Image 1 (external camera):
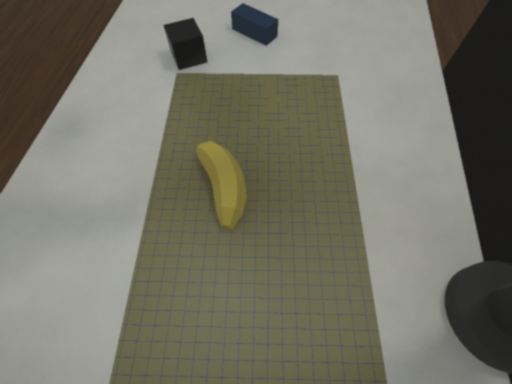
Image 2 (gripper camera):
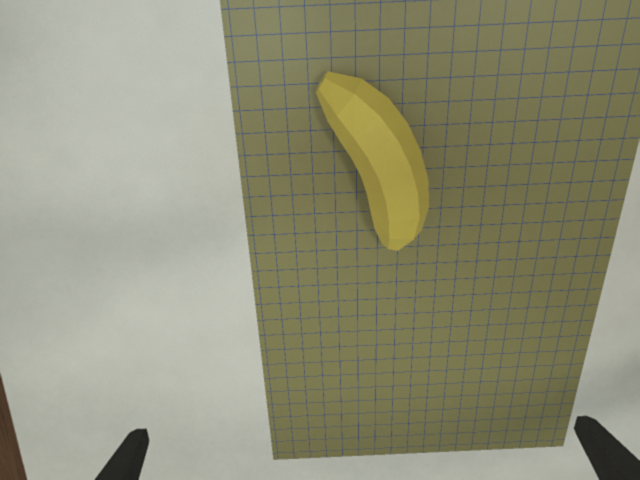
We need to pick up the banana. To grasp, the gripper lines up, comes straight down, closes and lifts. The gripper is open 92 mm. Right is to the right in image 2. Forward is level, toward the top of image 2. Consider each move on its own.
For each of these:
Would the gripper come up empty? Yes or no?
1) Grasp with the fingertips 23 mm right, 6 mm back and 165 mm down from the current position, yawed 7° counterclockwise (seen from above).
Yes
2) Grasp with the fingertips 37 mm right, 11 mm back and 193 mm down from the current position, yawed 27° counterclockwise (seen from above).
No
